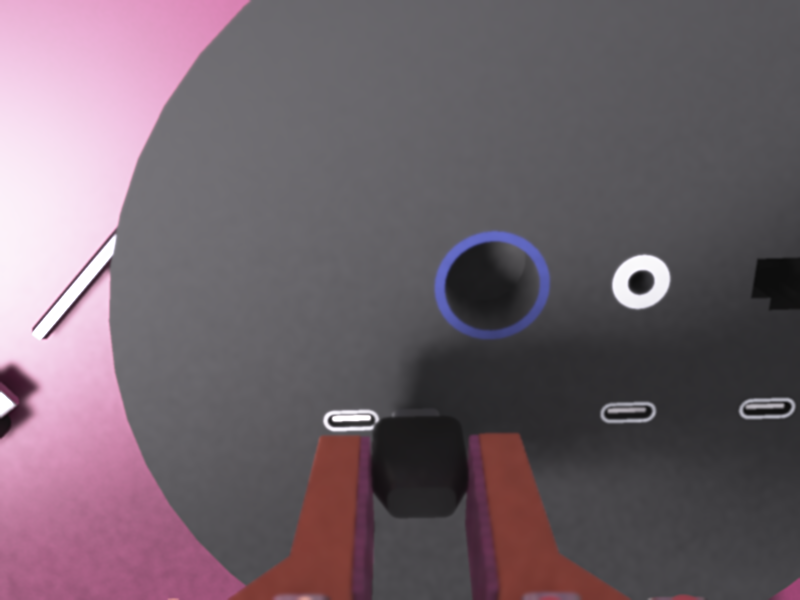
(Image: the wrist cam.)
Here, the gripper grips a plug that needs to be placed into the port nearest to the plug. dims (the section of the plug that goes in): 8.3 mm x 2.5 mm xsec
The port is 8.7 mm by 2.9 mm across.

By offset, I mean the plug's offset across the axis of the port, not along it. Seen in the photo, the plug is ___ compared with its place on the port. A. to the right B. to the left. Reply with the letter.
A
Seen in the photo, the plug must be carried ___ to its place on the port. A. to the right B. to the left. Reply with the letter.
B
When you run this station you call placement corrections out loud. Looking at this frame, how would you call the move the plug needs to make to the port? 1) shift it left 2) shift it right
1
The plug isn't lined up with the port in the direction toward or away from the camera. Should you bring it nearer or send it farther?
Farther
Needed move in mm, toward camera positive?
-1.5 mm
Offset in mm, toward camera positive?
1.5 mm
